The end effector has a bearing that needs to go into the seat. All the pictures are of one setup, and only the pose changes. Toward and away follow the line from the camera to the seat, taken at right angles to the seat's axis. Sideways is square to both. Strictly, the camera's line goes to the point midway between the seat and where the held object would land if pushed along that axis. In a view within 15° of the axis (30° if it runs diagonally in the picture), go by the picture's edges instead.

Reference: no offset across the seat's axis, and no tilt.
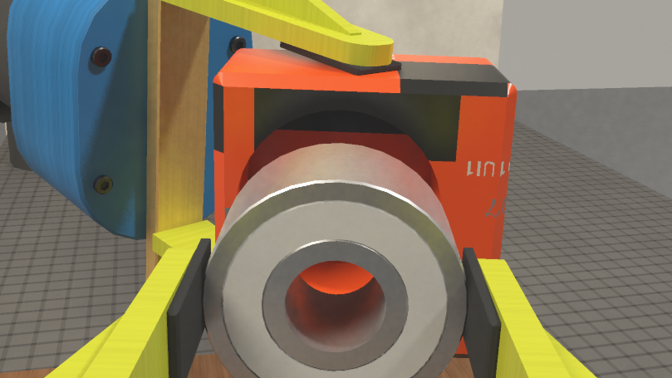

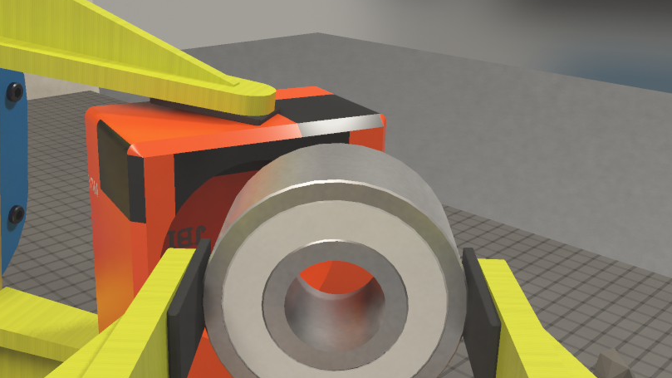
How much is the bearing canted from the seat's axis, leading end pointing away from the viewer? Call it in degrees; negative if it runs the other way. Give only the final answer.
25.2
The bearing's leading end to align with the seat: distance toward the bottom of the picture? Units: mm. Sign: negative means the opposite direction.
9
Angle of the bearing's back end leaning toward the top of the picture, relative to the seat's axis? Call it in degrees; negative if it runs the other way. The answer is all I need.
-20.7
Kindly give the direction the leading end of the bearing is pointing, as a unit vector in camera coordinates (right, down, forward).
[-0.01, -0.30, 0.95]

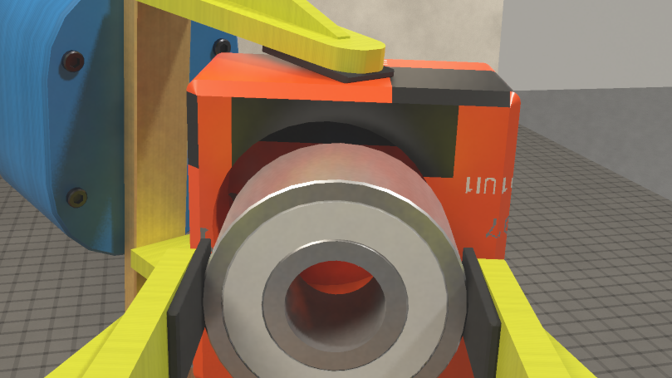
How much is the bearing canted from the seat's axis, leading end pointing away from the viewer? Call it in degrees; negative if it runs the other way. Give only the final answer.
0.0
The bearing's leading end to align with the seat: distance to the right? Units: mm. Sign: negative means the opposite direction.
-2
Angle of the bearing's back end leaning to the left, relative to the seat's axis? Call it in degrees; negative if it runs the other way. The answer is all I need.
0.0
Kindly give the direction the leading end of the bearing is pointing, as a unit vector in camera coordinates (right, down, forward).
[-0.01, -0.30, 0.95]

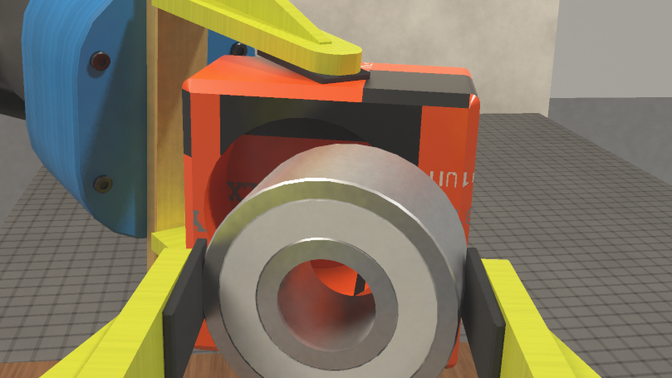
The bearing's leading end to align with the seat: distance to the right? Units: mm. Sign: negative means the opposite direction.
-10
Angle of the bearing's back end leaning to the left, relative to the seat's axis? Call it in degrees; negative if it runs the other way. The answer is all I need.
6.5
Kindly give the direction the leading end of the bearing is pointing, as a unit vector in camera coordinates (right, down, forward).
[0.19, -0.29, 0.94]

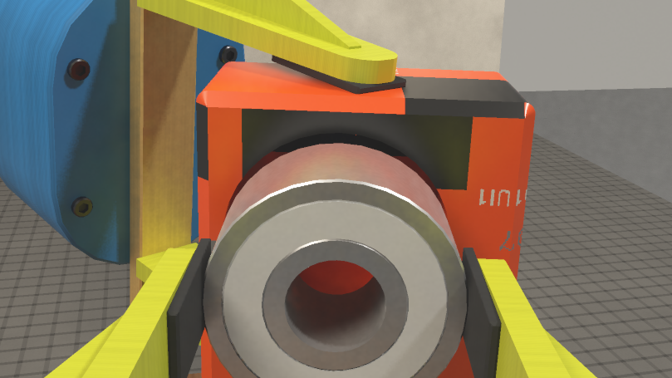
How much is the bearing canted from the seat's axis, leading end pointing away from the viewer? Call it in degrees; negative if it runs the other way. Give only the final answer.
0.2
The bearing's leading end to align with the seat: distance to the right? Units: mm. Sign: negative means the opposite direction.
0
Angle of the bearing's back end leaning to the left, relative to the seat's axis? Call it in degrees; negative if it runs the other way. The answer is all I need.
-0.3
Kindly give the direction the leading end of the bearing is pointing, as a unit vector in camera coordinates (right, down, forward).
[-0.01, -0.30, 0.95]
